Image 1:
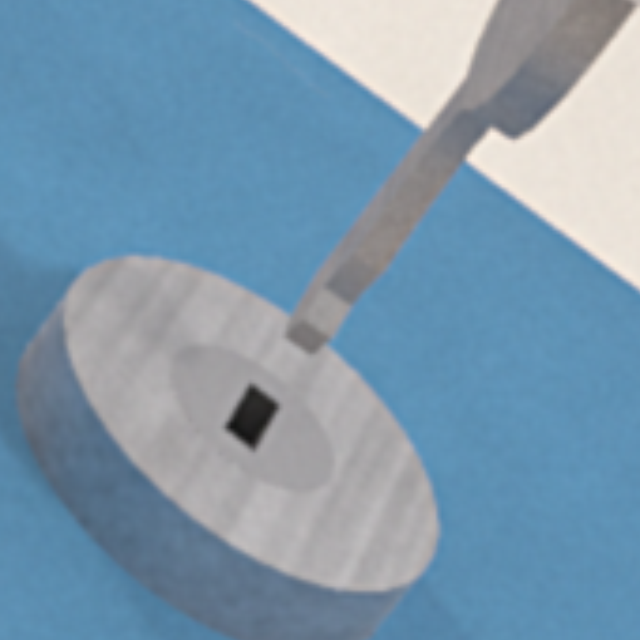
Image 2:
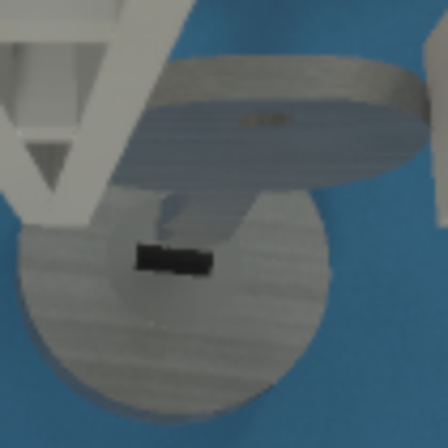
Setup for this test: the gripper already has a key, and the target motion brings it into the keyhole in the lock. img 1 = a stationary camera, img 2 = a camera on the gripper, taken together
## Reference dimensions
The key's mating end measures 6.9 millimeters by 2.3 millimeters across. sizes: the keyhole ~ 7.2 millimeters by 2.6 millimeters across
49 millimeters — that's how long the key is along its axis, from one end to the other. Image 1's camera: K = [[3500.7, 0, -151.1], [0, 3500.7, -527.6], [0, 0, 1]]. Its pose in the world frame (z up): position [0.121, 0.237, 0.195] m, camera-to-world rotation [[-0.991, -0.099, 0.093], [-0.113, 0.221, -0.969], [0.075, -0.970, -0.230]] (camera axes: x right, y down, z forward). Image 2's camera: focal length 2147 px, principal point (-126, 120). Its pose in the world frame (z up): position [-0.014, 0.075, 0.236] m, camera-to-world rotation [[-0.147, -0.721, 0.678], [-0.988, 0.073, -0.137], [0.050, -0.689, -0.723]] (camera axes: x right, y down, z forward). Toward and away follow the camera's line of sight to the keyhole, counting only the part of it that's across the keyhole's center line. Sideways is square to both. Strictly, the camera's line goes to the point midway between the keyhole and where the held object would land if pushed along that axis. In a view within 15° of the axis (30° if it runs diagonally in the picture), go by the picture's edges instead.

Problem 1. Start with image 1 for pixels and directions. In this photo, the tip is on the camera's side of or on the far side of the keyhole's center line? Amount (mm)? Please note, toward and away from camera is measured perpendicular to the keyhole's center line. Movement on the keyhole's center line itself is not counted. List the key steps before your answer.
Image 1: tip at (299, 338), keyhole at (252, 417)
Image 2: tip at (185, 237), keyhole at (174, 260)
Let g be the gap along the axis, d the offset away from image 1's camera, and s the offset to the right in image 1
s ≈ -0.6 mm
In image 1 it looks 6.0 mm out along the axis: 0.87 g + 0.49 d = 6.0
In image 2 it looks -0.2 mm across the axis (right is positive): 0.93 d + 0.36 s = -0.2
Solving: g = 6.9 mm, d = 0.0 mm
So: 0.0 mm
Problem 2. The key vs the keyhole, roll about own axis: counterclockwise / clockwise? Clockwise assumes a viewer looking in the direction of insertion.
Counterclockwise
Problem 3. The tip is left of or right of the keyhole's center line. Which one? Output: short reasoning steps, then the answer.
Tip at (299, 338), keyhole at (252, 417)
Gap along the axis ≈ 6.9 mm
Pushed straight in, it lands at (244, 410)
Its miss has a component of 9.8 px left
Scale that way ≈ 15.36 px/mm
Offset = 9.8 / 15.36 = 0.6 mm
So: Left
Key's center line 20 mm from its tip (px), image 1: (466, 119)
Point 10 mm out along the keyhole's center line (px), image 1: (332, 311)
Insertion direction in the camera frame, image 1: [-0.49, 0.79, 0.36]
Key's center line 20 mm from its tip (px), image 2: (217, 181)
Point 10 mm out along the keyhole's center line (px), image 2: (188, 236)
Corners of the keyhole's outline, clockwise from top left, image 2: (137, 243), (213, 252), (211, 278), (134, 269)
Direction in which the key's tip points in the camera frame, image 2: [0.01, 0.29, 0.96]
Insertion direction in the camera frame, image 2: [0.00, 0.29, 0.96]
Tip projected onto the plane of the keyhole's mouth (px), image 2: (175, 254)
